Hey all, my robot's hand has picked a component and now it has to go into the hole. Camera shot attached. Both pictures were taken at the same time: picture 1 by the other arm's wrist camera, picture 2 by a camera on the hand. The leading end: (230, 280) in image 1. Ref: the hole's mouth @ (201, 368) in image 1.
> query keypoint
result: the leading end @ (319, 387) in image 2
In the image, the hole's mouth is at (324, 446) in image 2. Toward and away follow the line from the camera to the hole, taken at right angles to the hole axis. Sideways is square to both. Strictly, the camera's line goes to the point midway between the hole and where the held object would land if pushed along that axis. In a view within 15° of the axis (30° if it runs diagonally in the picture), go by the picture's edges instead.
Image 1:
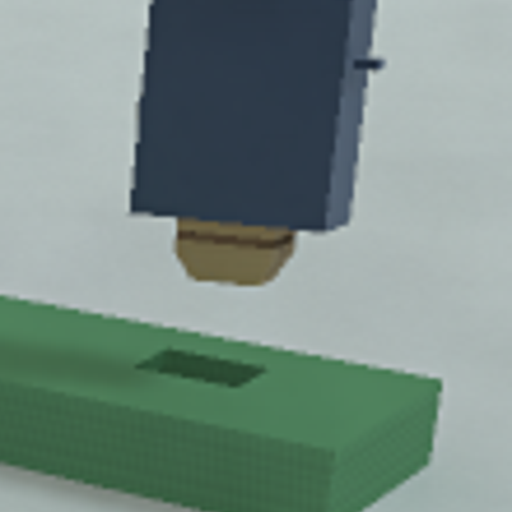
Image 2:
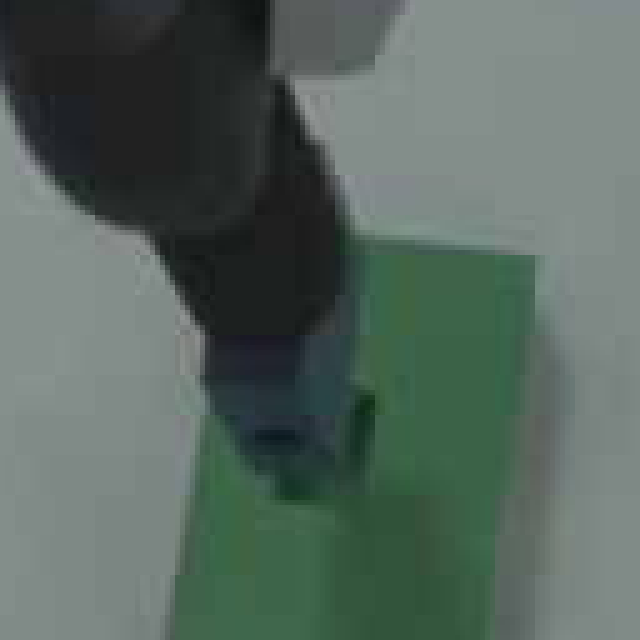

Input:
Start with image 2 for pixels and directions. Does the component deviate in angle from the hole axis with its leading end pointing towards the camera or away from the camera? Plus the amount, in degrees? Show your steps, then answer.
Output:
Leading end at (319, 387)
50 mm back along its center line: (198, 122)
If it were straight, that would be at (289, 89)
The difference has a component of 19.8 px towards the camera
At about 15.83 px/mm, that's 19.8 / 15.83 = 1.3 mm
Its rear end leans asin(1.3 / 50) = 1° that way, so its leading end points away from the camera
So: away, 1°
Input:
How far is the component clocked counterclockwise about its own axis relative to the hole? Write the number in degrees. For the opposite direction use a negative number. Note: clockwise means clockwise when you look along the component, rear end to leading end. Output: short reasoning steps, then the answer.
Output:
Across its leading end, its midline runs from (293, 386) to (346, 388)
Matched to the hole, that would run from (293, 384) to (346, 389)
So it's rolled about 3° counterclockwise
So: 3
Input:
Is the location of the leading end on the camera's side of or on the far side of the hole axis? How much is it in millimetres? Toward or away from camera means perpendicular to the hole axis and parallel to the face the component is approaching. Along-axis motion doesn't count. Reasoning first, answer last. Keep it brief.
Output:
Image 2: leading end at (319, 387), hole at (324, 446)
Image 1: leading end at (230, 280), hole at (201, 368)
Let g be the gap along the axis, d the offset away from image 2's camera, and s the offset to the right in image 2
s ≈ 0.1 mm
In image 2 it looks 4.4 mm out along the axis: 0.33 g + 0.94 d = 4.4
In image 1 it looks 8.2 mm out along the axis: 0.95 g - 0.04 d - 0.31 s = 8.2
Solving: g = 8.7 mm, d = 1.6 mm
So: far side, 1.6 mm
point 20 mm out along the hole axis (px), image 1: (226, 158)
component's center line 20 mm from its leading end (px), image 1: (255, 60)
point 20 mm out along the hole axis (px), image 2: (314, 353)
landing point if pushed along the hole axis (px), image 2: (323, 426)
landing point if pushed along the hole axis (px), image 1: (219, 370)
